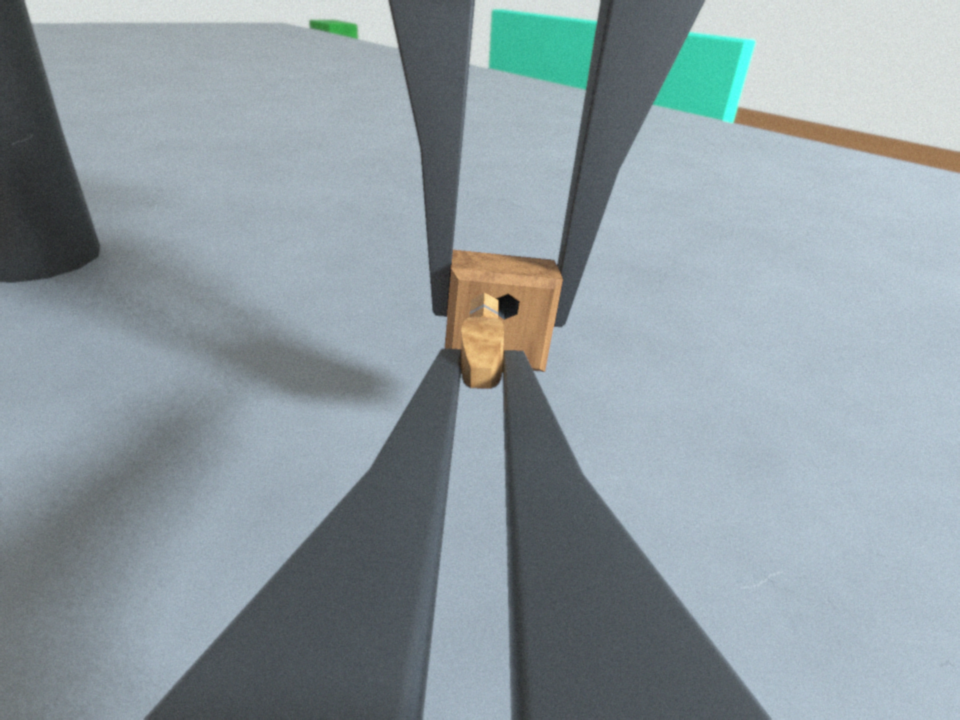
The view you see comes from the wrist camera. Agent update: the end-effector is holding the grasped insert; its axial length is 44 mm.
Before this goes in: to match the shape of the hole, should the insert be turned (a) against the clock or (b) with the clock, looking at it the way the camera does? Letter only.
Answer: b
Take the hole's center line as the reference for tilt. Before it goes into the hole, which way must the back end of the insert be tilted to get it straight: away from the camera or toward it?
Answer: The back end must be tilted 4° away from the camera.
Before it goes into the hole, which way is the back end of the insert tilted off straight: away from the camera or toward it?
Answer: The back end is tilted 4° toward the camera.
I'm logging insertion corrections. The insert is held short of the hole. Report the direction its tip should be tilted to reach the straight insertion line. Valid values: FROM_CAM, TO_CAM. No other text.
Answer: TO_CAM
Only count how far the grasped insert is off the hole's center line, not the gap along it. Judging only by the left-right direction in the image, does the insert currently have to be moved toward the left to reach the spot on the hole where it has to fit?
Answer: No
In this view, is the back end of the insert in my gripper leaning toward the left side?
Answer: Yes
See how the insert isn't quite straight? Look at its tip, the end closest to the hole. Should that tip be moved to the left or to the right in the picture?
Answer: Left
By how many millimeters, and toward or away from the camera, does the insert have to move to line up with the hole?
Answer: 5.3 mm away from the camera.
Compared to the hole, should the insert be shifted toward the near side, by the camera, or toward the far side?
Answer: Toward the far side, 5.3 mm.
